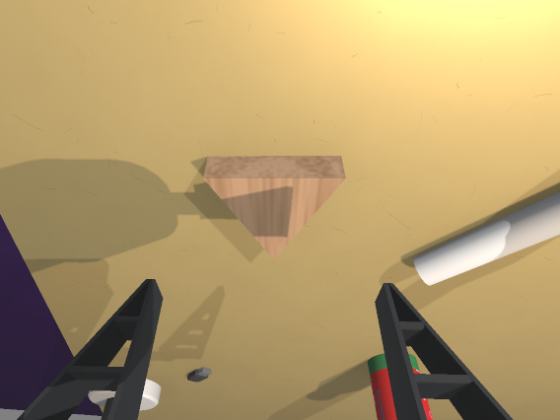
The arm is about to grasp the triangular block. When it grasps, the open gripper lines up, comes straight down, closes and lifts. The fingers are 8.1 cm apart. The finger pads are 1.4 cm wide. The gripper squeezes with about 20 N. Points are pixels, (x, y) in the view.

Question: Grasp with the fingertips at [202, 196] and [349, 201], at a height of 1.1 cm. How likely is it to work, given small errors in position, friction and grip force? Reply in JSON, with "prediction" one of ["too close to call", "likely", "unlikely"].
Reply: {"prediction": "too close to call"}
